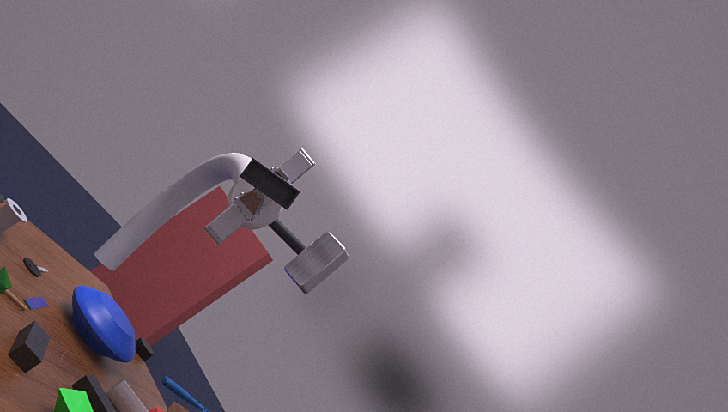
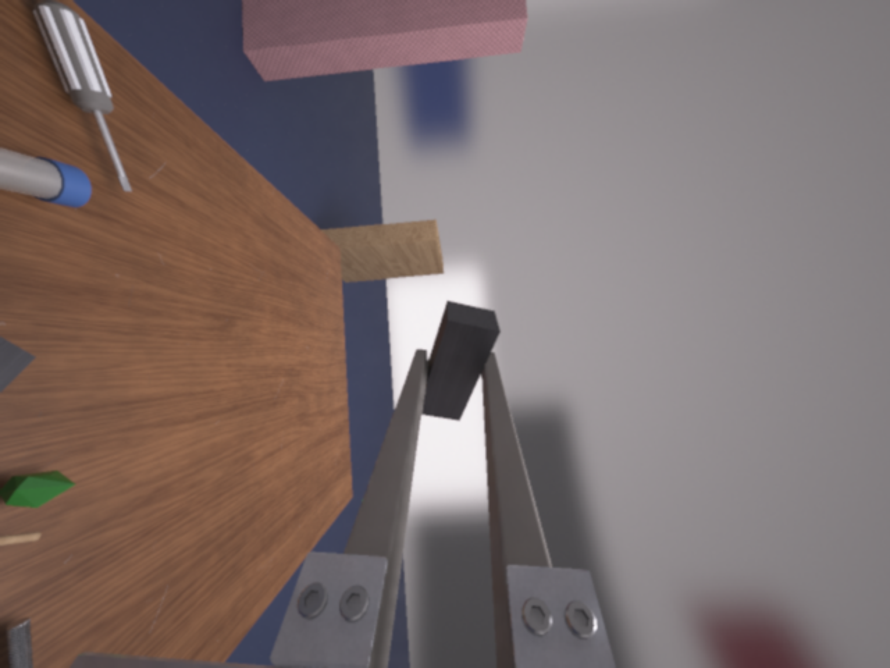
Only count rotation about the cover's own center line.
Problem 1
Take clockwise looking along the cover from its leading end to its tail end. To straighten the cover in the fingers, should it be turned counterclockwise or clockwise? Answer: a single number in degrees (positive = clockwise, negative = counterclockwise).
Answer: +14
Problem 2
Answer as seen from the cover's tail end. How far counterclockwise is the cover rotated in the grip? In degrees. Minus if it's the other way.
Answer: -14
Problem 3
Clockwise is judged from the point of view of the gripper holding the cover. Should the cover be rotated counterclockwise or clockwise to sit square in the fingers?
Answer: counterclockwise
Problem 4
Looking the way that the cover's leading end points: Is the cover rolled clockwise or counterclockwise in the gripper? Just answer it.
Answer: clockwise
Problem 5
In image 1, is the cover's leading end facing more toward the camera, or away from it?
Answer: toward
